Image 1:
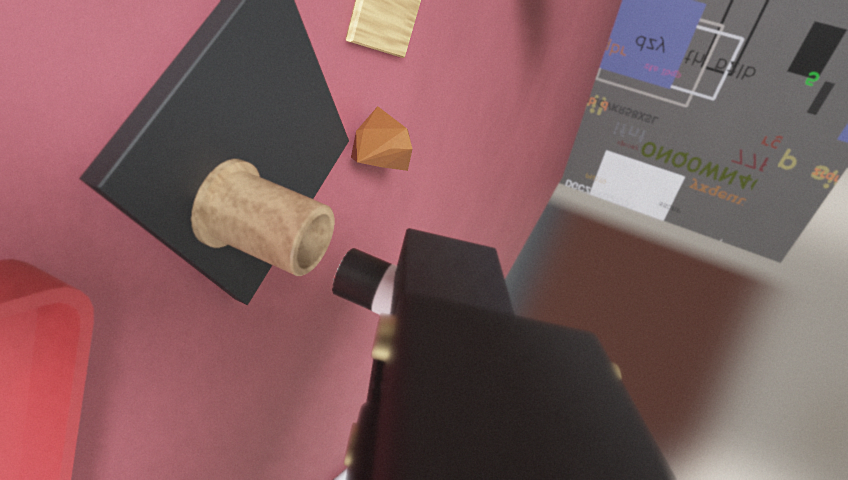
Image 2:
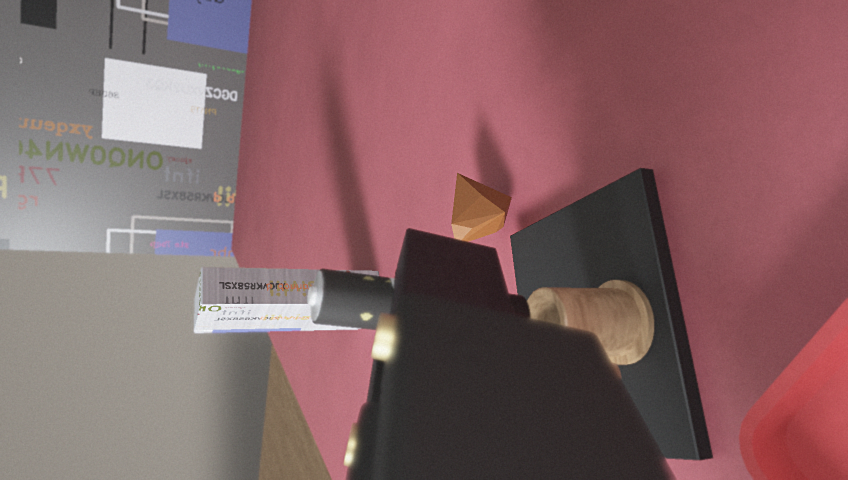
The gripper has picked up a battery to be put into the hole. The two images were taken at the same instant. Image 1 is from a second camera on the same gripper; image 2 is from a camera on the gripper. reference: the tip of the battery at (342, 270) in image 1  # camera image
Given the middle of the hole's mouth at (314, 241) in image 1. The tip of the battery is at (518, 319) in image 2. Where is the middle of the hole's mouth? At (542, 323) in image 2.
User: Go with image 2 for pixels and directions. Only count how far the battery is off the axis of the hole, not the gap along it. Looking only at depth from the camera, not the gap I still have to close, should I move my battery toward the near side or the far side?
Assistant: Toward the far side.
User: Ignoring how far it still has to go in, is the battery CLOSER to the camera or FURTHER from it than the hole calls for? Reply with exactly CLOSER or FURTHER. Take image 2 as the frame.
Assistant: CLOSER
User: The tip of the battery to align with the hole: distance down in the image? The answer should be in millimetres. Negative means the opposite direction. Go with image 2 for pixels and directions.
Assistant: 1
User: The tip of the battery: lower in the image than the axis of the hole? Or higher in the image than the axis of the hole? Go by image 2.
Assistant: higher
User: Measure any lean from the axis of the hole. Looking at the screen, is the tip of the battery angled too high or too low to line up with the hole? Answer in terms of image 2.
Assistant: Too low
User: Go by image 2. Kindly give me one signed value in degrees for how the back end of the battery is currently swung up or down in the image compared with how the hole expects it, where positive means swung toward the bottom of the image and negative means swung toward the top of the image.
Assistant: -6.5°
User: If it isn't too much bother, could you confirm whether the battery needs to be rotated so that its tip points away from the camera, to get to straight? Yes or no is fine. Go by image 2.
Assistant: Yes
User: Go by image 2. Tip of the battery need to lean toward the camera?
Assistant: No
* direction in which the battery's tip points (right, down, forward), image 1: [-0.92, -0.38, 0.13]
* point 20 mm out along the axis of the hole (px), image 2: (465, 325)
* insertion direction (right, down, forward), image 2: [0.90, 0.05, 0.43]
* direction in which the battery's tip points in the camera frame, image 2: [0.92, 0.15, 0.36]
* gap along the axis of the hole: 9 mm
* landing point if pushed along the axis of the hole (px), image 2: (550, 318)
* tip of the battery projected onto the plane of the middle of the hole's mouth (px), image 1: (307, 254)
